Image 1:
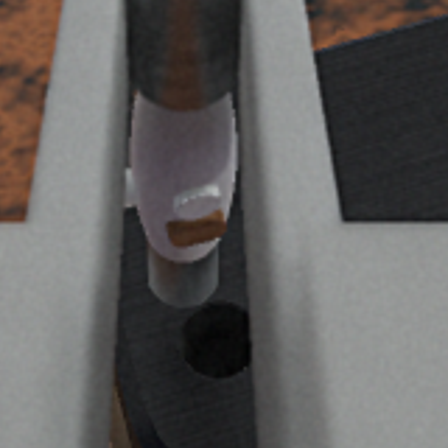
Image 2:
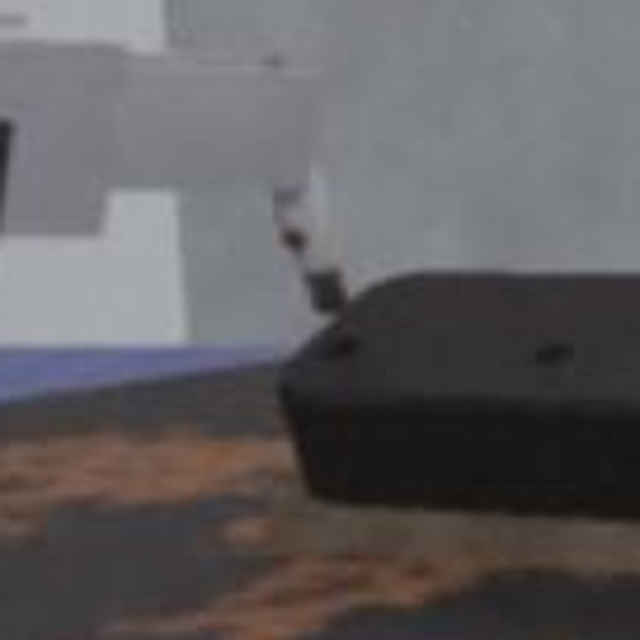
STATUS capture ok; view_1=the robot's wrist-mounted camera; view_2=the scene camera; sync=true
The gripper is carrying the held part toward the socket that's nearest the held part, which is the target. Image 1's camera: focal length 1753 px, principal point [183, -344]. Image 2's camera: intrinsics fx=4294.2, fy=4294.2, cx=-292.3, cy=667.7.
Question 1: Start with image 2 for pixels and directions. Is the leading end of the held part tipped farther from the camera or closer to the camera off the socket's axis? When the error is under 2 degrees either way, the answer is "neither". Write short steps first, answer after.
If it were straight, the held part would be seen about 66° from end-on
It's seen about 60° from end-on
Its rear end leans 66 - 60 = 6° closer to the camera, so its leading end points farther from the camera
Answer: farther
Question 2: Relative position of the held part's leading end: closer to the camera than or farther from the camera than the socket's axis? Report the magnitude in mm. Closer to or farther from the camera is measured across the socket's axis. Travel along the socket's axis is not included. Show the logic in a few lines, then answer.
Image 2: leading end at [331, 305], socket at [340, 348]
Image 1: leading end at [183, 275], socket at [218, 339]
Let g be the gap along the axis, d the offset away from image 2's camera, and s the offset to the right in image 2
s ≈ 0.5 mm
In image 2 it looks 6.9 mm out along the axis: 0.91 g + 0.42 d = 6.9
In image 1 it looks -2.2 mm across the axis (right is positive): -0.74 d + 0.67 s = -2.2
Solving: g = 6.0 mm, d = 3.4 mm
Answer: farther, 3.4 mm
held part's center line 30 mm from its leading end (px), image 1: [183, 70]
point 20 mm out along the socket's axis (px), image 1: [201, 205]
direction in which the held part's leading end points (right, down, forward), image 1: [0.00, 0.73, 0.69]
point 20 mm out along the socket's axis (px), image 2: [307, 235]
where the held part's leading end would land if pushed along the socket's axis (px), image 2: [340, 338]
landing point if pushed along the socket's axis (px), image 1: [188, 313]
